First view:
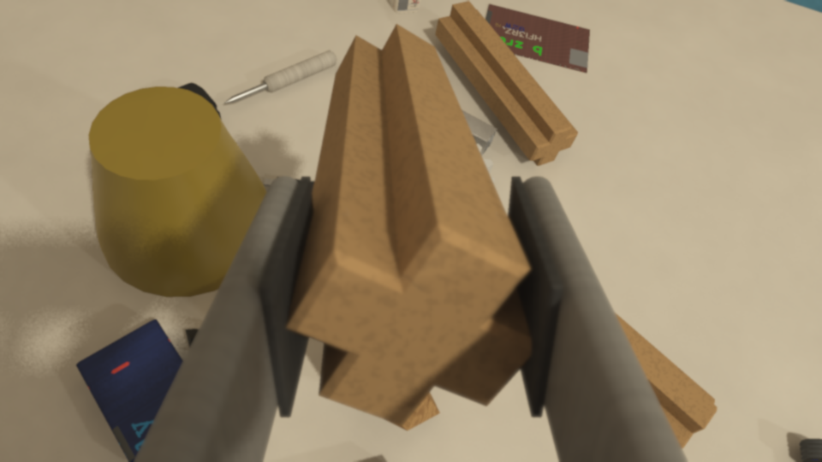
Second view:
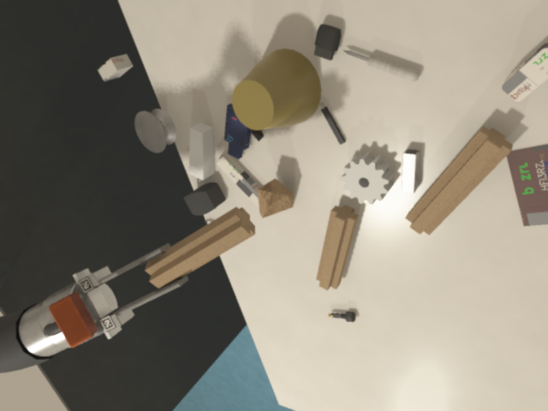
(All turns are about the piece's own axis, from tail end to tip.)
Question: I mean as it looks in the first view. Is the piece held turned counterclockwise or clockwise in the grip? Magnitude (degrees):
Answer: clockwise, 30.7 degrees
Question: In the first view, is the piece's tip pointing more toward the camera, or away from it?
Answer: away
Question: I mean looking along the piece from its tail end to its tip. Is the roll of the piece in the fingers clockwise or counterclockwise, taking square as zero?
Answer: clockwise
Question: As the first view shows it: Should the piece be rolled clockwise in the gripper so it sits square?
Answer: no
